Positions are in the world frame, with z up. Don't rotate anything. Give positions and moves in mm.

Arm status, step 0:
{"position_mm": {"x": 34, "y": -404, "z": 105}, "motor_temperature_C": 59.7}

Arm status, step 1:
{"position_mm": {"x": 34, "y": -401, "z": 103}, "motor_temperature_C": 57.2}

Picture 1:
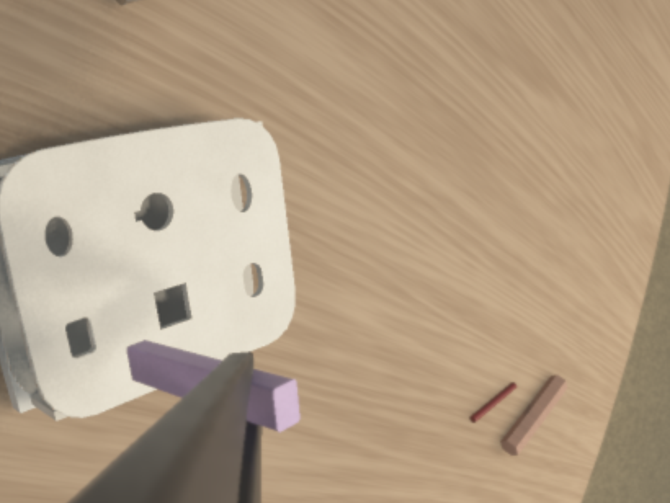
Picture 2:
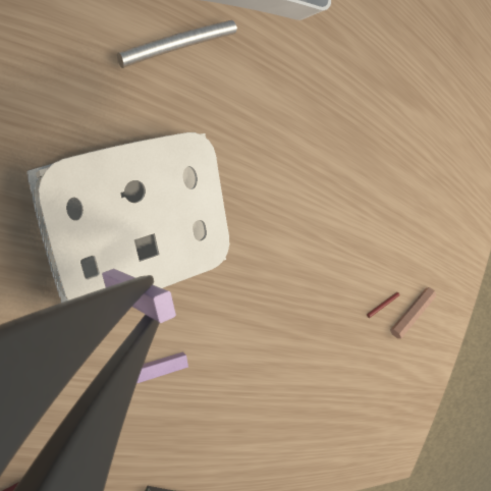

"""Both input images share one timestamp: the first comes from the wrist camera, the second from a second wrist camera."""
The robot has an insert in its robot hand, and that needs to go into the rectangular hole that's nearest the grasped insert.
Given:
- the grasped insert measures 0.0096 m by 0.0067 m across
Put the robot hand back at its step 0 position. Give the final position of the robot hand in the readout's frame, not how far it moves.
{"x": 34, "y": -404, "z": 105}

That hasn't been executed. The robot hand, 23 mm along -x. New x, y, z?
{"x": 11, "y": -401, "z": 103}
